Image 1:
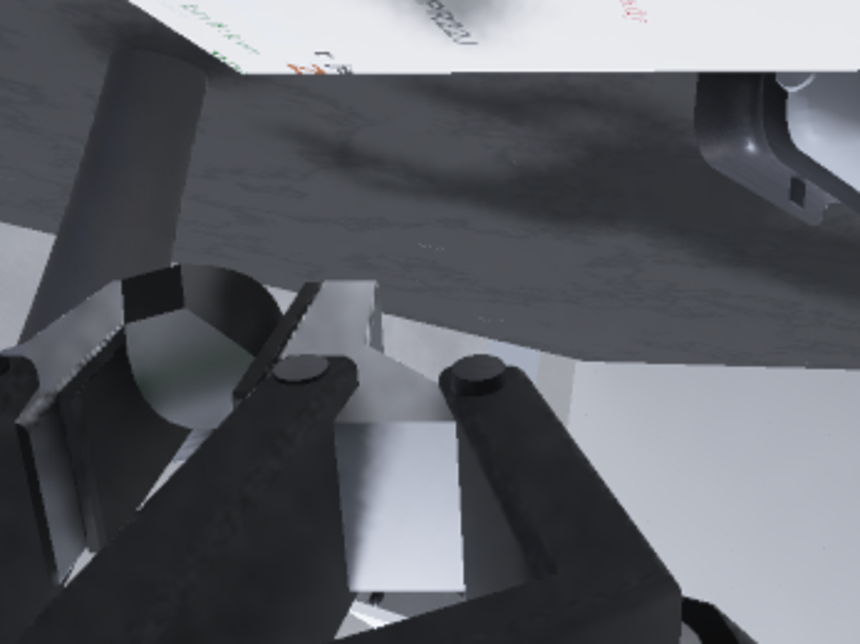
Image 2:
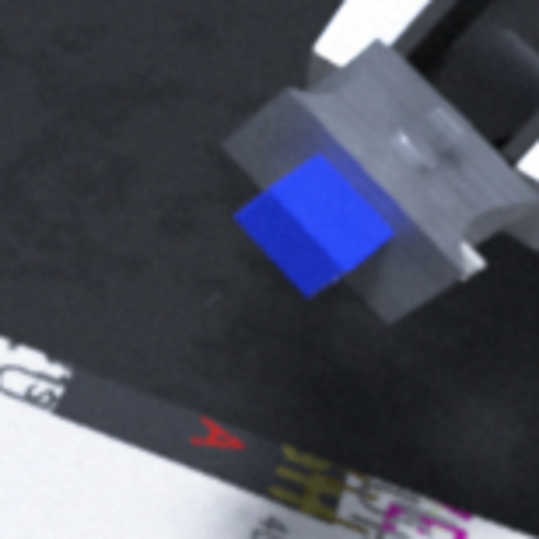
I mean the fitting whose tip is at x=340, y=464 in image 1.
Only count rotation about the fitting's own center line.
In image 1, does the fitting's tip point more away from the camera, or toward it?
away
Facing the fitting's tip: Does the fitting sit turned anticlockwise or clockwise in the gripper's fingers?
clockwise
